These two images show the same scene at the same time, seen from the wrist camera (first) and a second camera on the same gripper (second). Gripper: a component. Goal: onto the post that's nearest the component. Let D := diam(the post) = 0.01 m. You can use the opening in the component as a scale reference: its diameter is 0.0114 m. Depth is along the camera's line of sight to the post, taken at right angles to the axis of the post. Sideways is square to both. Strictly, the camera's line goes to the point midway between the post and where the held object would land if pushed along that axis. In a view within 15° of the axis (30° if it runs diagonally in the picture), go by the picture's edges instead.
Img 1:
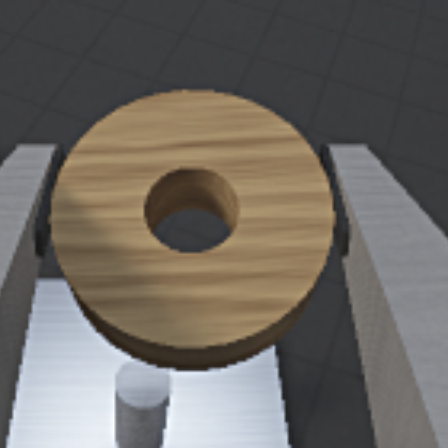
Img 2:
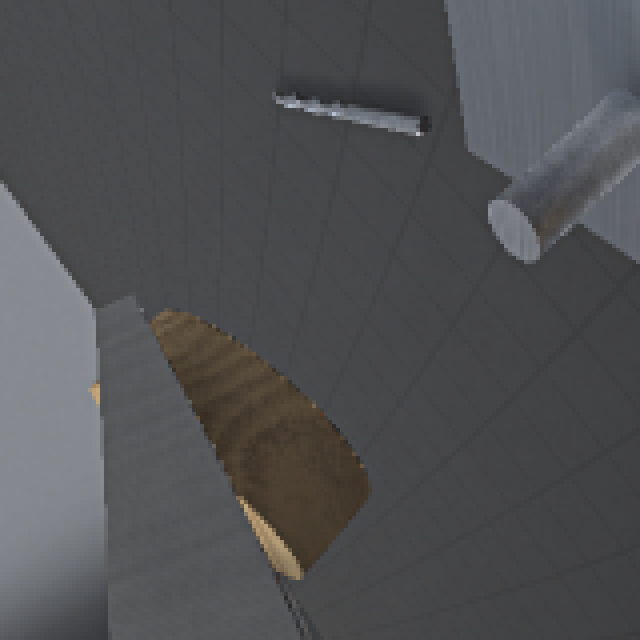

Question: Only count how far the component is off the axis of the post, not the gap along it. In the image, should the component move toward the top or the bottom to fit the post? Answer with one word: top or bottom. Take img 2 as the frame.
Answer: bottom

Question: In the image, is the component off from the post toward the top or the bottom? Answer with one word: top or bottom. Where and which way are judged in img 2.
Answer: top

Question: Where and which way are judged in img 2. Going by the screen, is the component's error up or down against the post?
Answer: The error is up on the screen.

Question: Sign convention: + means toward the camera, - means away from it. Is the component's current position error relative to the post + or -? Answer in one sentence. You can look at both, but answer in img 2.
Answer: The error is +.

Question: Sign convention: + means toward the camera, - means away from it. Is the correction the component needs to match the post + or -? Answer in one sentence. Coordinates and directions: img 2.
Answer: The correction is -.

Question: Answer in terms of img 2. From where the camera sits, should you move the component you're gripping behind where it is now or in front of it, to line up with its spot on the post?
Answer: Behind

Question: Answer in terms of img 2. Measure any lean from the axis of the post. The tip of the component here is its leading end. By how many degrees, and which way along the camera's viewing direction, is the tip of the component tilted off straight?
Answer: 2.0° away from the camera

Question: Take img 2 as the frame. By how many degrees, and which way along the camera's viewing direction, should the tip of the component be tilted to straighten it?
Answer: 2.0° toward the camera

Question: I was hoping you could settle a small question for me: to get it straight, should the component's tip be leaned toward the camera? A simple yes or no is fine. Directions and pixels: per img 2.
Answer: Yes

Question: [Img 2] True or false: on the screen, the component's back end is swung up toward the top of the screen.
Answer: False
